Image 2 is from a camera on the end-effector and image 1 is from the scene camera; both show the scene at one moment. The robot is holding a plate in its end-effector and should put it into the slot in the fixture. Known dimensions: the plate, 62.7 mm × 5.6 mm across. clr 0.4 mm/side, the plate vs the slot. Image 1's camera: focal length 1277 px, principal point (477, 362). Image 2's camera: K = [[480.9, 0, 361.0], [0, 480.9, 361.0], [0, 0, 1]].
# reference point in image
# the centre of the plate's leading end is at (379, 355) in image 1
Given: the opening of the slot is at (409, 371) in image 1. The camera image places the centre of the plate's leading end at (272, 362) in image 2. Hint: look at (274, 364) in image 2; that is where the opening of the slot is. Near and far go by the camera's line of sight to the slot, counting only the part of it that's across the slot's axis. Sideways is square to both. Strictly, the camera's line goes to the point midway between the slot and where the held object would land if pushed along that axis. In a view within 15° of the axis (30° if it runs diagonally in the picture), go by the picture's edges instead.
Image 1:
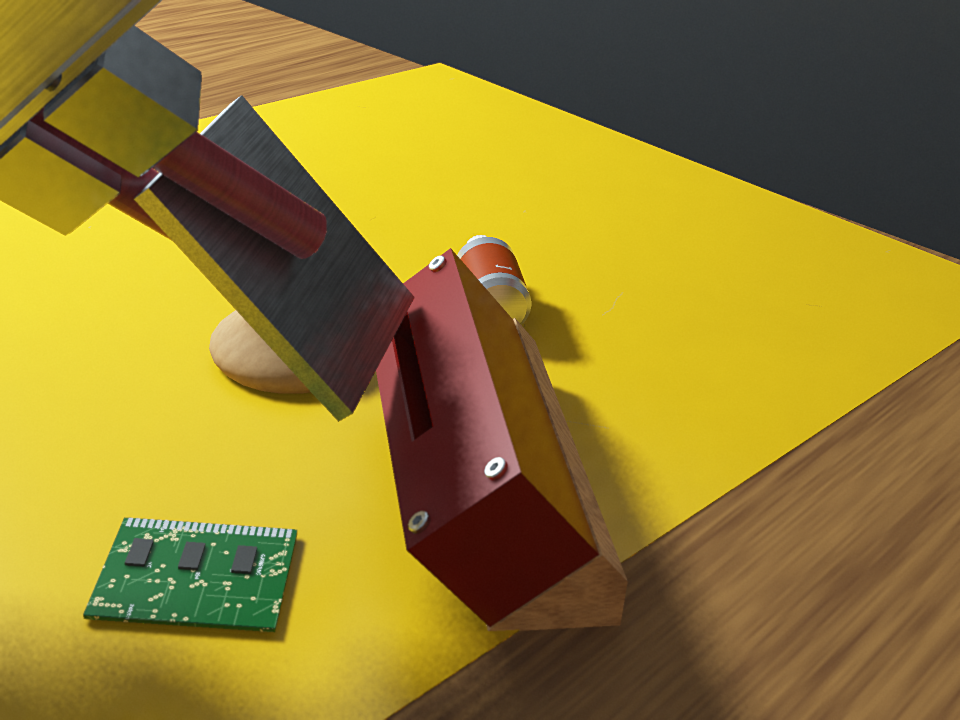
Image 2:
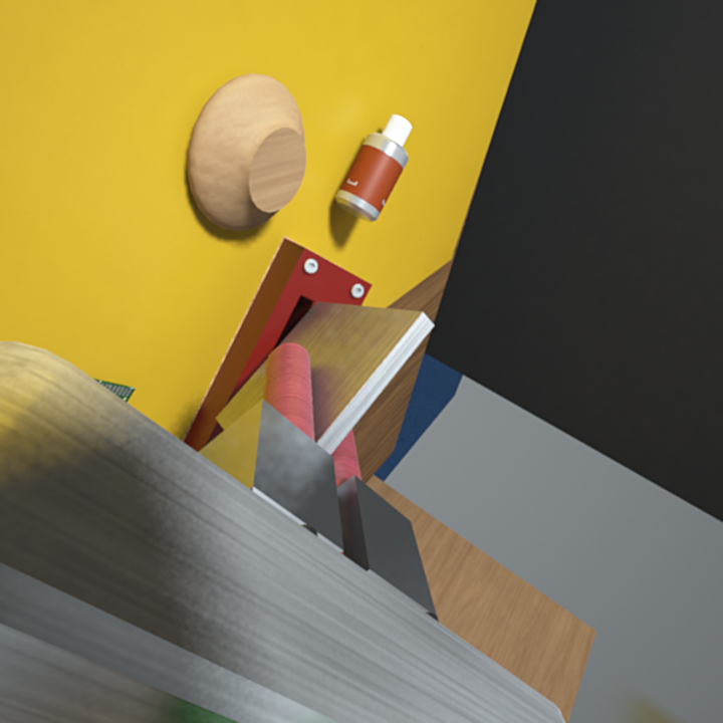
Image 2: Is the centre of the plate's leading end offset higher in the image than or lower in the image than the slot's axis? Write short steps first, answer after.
Leading end at (272, 362), slot at (274, 364)
Gap along the axis ≈ 8.6 mm
Pushed straight in, it lands at (268, 355)
Its miss has a component of 9.6 px toward the top of the picture
Scale that way ≈ 2.19 px/mm
Offset = 9.6 / 2.19 = 4.4 mm
=> higher
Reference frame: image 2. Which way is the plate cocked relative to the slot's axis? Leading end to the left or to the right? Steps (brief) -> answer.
Leading end at (272, 362)
50 mm back along its center line: (318, 385)
If it were straight, that would be at (306, 415)
The difference has a component of 14.1 px to the right
At about 3.06 px/mm, that's 14.1 / 3.06 = 4.6 mm
Its rear end leans asin(4.6 / 50) = 5° that way, so its leading end points to the left
=> left
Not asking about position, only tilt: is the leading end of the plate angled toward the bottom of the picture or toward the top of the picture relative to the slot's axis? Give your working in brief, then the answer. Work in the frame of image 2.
Leading end at (272, 362)
50 mm back along its center line: (318, 385)
If it were straight, that would be at (306, 415)
The difference has a component of 26.1 px toward the top of the picture
At about 2.83 px/mm, that's 26.1 / 2.83 = 9.2 mm
Its rear end leans asin(9.2 / 50) = 11° that way, so its leading end points toward the bottom of the picture
=> down
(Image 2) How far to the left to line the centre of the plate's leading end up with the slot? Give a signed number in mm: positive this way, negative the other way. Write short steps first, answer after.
Leading end at (272, 362), slot at (274, 364)
Gap along the axis ≈ 8.6 mm
Pushed straight in, it lands at (268, 355)
Its miss has a component of 4.9 px to the left
Scale that way ≈ 2.34 px/mm
Offset = 4.9 / 2.34 = 2.1 mm
=> -2.1
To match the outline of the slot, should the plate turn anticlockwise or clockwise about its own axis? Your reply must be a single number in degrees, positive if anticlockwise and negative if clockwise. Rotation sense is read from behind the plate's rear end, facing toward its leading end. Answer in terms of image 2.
19
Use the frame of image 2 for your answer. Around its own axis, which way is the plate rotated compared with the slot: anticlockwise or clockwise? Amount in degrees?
clockwise, 19 deg
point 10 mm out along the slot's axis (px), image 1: (388, 349)
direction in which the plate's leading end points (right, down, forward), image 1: [0.62, 0.72, 0.31]
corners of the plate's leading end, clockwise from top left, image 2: (317, 301), (326, 310), (226, 426), (215, 418)
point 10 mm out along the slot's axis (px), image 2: (279, 372)
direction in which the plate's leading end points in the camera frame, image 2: [-0.45, -0.15, 0.88]
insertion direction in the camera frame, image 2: [-0.37, -0.34, 0.86]
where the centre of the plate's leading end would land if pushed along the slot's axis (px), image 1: (397, 374)
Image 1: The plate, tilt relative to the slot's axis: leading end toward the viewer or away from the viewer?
toward
